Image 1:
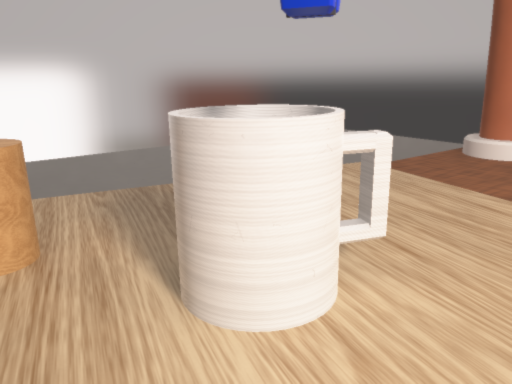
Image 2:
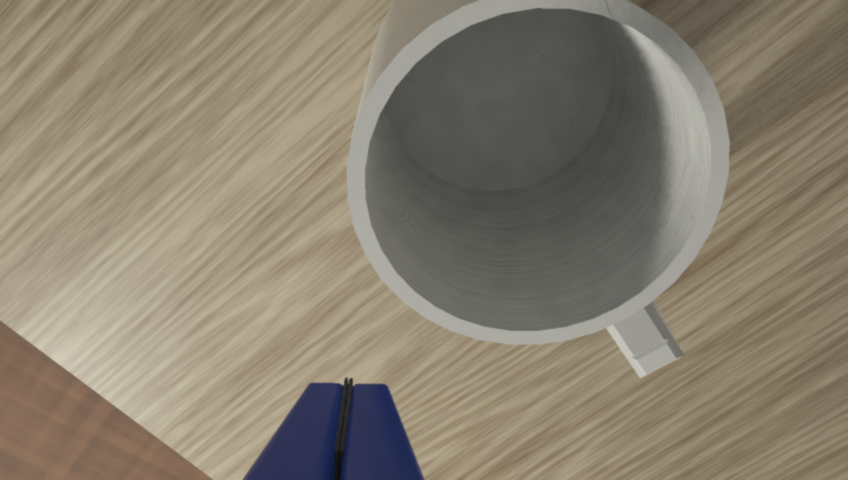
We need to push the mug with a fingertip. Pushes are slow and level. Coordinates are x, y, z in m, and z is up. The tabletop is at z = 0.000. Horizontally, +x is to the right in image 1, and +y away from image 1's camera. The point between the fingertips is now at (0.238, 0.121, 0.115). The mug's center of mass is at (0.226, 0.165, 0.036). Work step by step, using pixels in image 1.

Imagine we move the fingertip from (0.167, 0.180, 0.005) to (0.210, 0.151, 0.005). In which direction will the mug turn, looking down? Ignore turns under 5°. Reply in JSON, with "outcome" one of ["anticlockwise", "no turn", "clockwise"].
Center of mass: (270, 214)
Path: (155, 263) to (236, 288)
Looking along the push, its line passes 0.020 m right of the center of mass.
Pushing on the right turns it counterclockwise.
Answer: {"outcome": "anticlockwise"}
